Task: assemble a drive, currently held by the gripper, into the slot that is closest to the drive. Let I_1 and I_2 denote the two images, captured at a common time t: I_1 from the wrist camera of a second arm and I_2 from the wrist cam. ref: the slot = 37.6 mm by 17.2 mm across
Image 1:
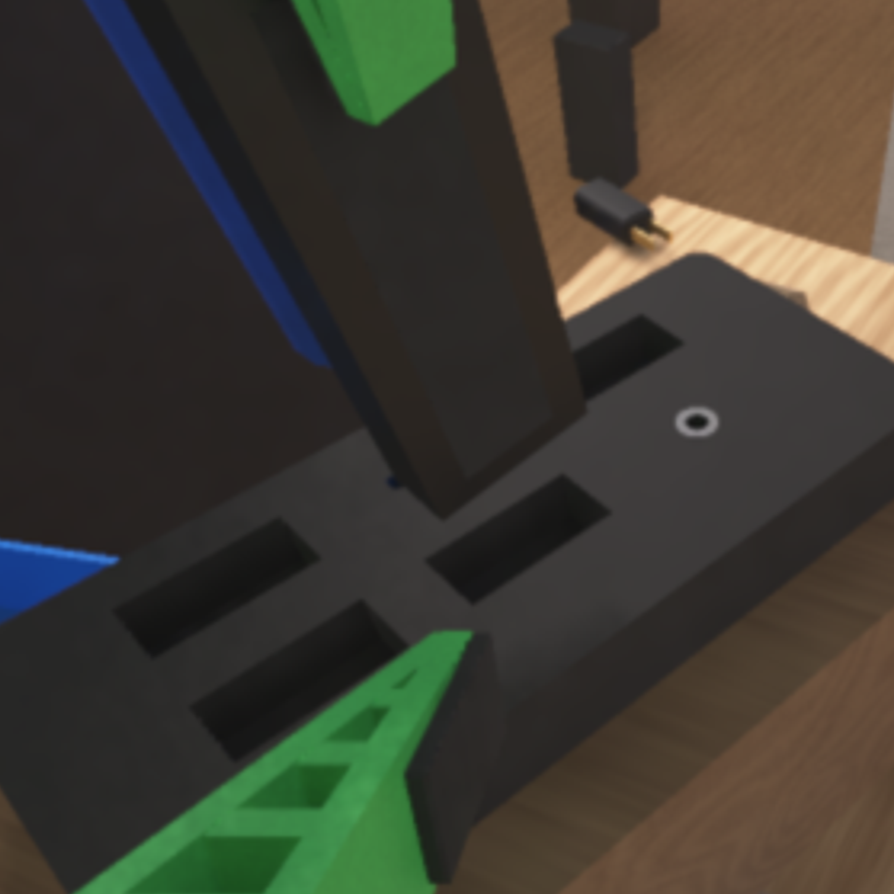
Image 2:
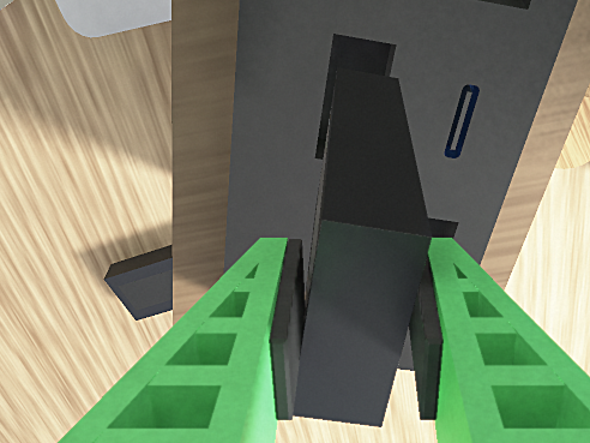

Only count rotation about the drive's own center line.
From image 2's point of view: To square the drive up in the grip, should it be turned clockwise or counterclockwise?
Counterclockwise
